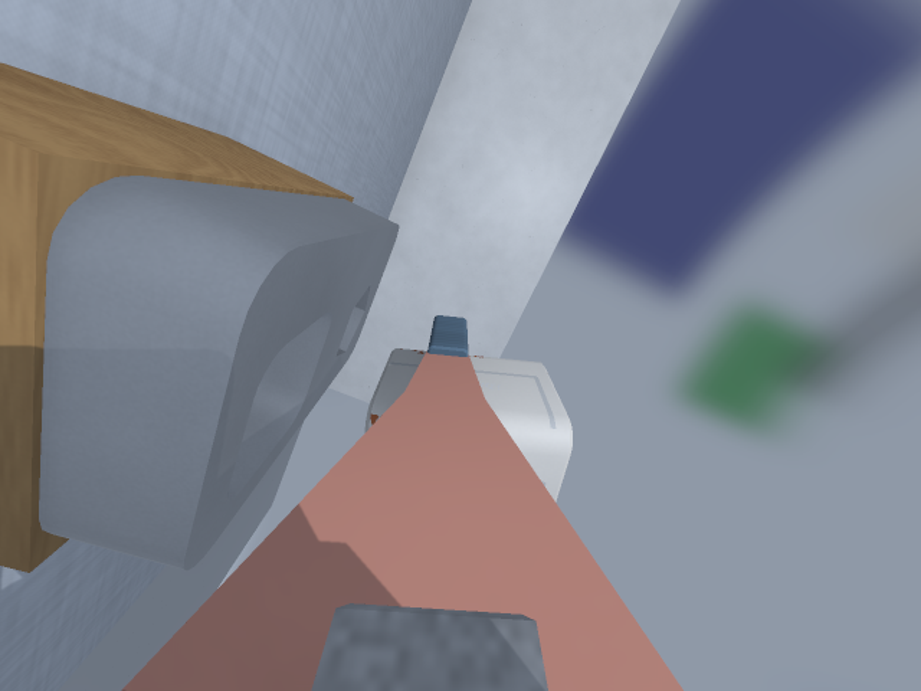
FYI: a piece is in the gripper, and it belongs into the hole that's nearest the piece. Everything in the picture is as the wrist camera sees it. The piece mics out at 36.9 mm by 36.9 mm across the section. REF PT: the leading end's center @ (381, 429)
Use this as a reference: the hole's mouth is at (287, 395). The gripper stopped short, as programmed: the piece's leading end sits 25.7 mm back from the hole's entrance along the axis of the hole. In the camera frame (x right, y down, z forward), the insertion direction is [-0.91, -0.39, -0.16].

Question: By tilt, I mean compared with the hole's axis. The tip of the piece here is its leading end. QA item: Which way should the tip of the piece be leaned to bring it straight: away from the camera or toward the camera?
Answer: The tip should be leaned 12° toward the camera.
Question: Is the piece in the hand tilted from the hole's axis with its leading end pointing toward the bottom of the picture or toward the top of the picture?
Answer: Down
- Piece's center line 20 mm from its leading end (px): (454, 436)
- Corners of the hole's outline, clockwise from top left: (264, 361), (337, 304), (299, 414), (220, 517)
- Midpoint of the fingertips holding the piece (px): (441, 404)
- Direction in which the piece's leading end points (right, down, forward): [-0.99, -0.10, -0.05]
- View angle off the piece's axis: 81°
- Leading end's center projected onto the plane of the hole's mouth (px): (287, 395)
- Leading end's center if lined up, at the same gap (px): (381, 430)
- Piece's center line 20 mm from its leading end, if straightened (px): (448, 454)
